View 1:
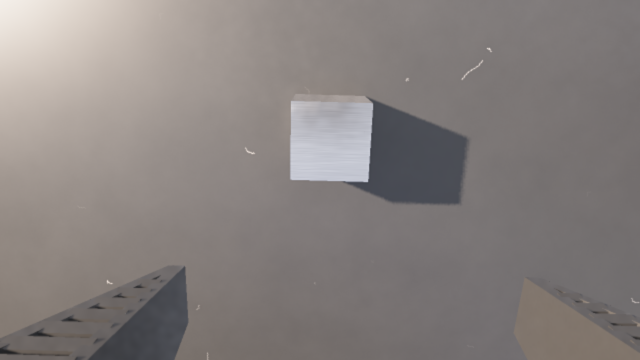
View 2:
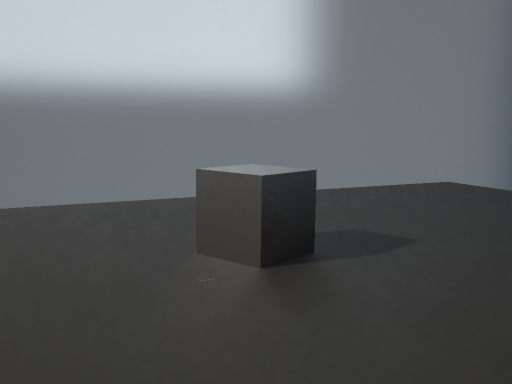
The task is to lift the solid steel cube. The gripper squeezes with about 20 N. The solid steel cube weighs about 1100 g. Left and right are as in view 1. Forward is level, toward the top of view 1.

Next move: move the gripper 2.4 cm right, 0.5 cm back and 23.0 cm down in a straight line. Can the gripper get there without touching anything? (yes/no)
no
